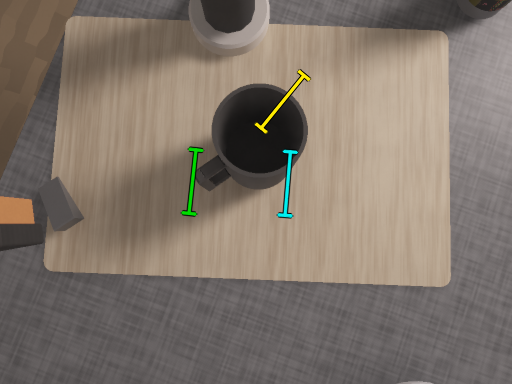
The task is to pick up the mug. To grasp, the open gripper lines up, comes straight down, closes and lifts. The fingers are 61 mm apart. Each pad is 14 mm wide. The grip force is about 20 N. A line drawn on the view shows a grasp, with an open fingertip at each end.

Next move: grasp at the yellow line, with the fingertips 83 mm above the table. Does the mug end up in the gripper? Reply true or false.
true
